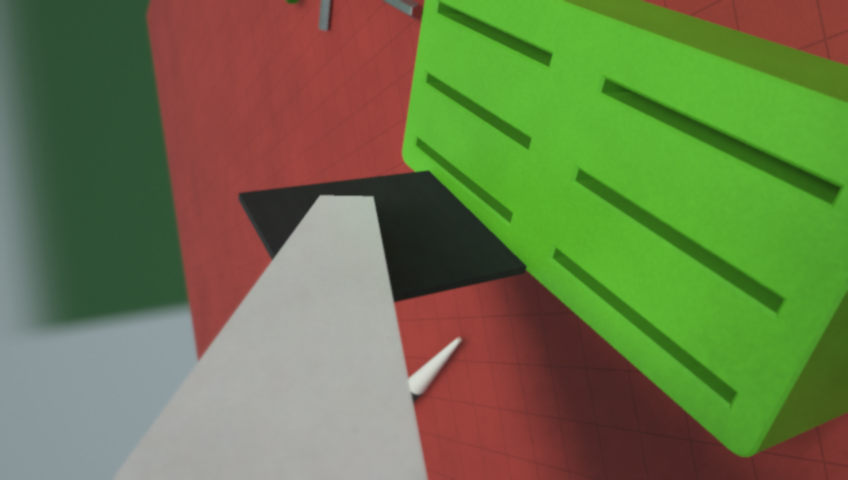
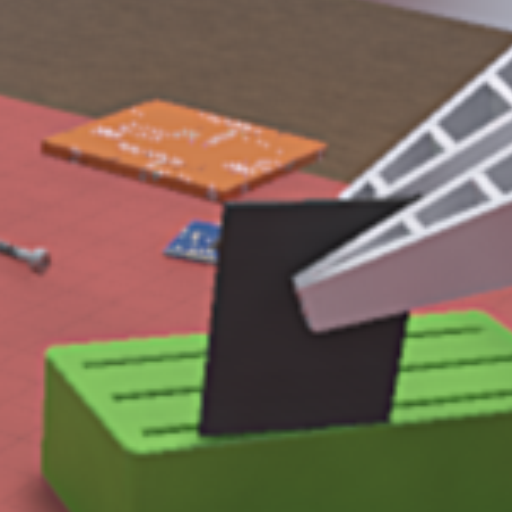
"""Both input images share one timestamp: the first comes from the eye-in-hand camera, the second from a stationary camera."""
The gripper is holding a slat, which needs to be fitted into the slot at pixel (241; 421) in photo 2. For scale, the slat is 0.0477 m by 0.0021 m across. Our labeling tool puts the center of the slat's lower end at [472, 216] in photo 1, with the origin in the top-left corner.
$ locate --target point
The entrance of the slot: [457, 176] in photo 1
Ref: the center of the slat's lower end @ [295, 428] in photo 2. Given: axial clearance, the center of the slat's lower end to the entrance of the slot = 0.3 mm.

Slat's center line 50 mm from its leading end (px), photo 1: [285, 247]
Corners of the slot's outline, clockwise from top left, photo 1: [415, 136], [510, 213], [508, 223], [413, 145]
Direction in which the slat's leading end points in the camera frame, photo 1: [0.87, -0.15, 0.47]
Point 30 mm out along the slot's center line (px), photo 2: [254, 296]
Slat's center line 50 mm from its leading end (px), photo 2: [326, 217]
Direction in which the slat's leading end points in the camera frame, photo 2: [-0.11, 0.83, 0.55]
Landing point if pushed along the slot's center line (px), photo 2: [295, 429]
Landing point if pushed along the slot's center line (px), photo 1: [473, 216]

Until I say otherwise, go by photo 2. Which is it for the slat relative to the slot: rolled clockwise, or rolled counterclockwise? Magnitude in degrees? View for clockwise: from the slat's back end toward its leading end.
Clockwise, 3°

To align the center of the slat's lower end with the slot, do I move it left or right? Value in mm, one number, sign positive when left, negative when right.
12

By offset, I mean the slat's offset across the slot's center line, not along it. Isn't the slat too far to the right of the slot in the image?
Yes

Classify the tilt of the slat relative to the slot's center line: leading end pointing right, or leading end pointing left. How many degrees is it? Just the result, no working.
Left, 1°

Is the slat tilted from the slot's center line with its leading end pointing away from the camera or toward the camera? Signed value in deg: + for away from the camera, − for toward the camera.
2

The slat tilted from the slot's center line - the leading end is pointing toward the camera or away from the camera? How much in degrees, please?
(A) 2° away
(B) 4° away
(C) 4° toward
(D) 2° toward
A

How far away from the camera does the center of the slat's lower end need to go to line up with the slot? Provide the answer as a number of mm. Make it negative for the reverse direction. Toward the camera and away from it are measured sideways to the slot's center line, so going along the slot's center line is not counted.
1

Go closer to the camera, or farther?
Farther.

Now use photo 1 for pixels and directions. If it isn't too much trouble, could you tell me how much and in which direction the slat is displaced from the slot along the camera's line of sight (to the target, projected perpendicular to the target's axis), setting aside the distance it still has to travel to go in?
6 mm toward the camera

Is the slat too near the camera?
Yes
